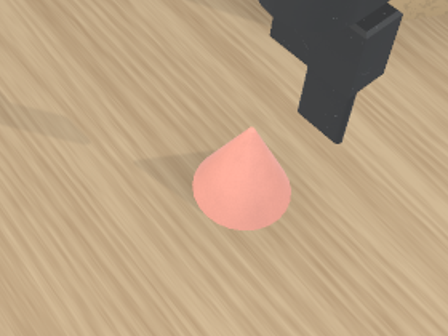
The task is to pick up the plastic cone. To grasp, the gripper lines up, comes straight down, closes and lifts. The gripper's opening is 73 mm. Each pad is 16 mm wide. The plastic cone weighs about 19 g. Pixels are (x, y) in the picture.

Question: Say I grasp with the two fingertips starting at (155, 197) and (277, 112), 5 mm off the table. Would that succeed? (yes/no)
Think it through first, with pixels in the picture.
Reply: Way in: clear.
The fingers overlap it by 20 mm from their tips.
They meet a corner or a slope.
That's too steep for friction to hold.
Answer: no
